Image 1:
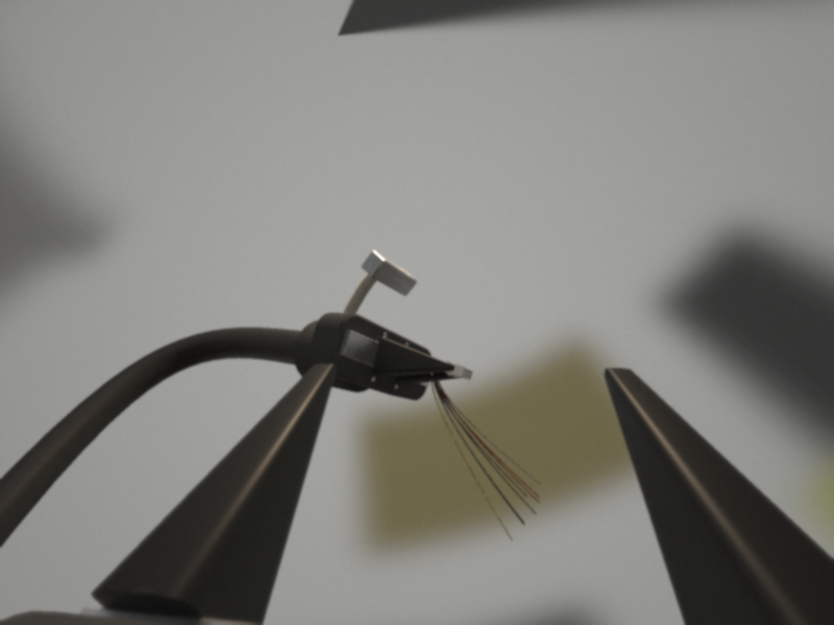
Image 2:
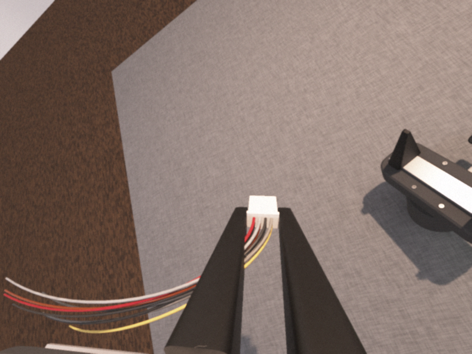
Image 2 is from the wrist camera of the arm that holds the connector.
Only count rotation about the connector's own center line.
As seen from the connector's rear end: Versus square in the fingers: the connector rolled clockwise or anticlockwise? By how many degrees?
Clockwise, 2°
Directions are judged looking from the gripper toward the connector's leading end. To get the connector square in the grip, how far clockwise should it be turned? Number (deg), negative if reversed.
-2
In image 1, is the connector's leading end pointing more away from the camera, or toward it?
Toward
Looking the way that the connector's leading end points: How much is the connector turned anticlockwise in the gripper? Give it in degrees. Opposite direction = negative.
-2
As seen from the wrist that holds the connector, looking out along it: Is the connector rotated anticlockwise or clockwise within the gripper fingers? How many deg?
Clockwise, 2°
